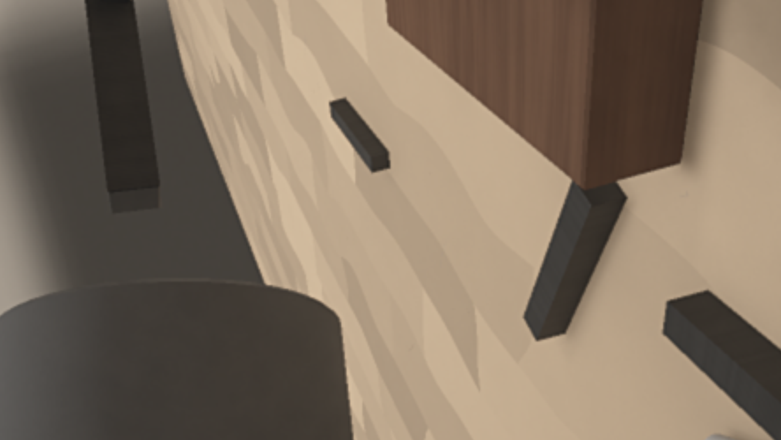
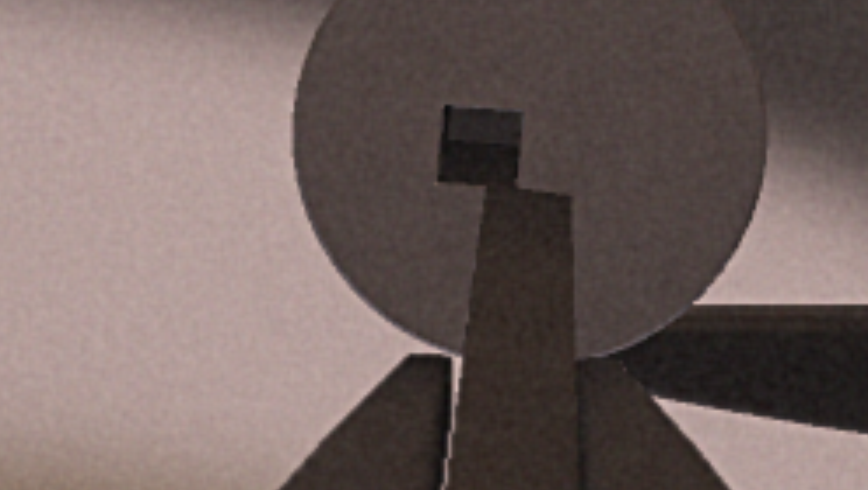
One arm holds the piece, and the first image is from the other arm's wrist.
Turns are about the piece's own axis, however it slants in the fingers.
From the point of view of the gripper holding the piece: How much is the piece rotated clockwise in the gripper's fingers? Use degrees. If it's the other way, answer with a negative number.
7

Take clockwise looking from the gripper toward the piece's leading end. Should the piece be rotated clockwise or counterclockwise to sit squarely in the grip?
counterclockwise

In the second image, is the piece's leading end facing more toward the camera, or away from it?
away

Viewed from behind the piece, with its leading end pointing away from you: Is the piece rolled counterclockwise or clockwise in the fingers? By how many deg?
clockwise, 7°
